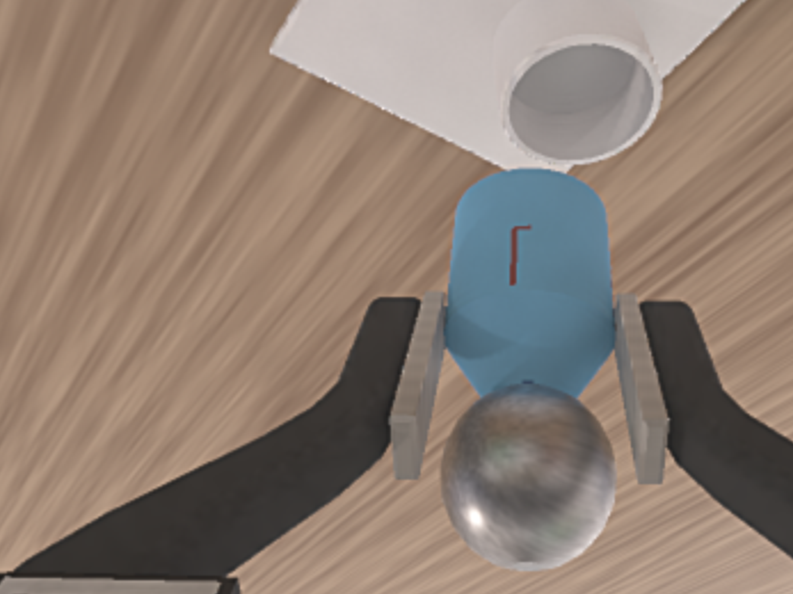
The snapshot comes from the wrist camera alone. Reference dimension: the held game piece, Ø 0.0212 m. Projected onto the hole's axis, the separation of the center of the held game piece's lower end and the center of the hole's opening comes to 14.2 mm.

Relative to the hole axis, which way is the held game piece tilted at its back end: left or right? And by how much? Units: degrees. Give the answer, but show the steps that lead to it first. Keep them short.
Leading end at (530, 219)
30 mm back along its center line: (528, 416)
If it were straight, that would be at (561, 411)
The difference has a component of 33.2 px left
At about 8.8 px/mm, that's 33.2 / 8.8 = 3.8 mm
Its back end leans asin(3.8 / 30) = 7° that way, so its leading end points right
So: 7 deg left
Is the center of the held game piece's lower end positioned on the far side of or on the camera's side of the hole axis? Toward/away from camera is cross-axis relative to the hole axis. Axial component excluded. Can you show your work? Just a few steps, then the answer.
Leading end at (530, 219), hole at (581, 106)
Gap along the axis ≈ 14.2 mm
Pushed straight in, it lands at (520, 151)
Its miss has a component of 31.8 px away from the camera
Scale that way ≈ 5.07 px/mm
Offset = 31.8 / 5.07 = 6.3 mm
So: far side
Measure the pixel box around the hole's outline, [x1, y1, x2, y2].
[508, 44, 653, 160]
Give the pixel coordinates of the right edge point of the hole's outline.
(653, 90)
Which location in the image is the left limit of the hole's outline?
(510, 121)
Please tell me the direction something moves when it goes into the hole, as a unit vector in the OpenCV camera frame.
[-0.10, -0.72, 0.69]
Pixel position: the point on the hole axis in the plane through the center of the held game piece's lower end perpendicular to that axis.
(598, 172)
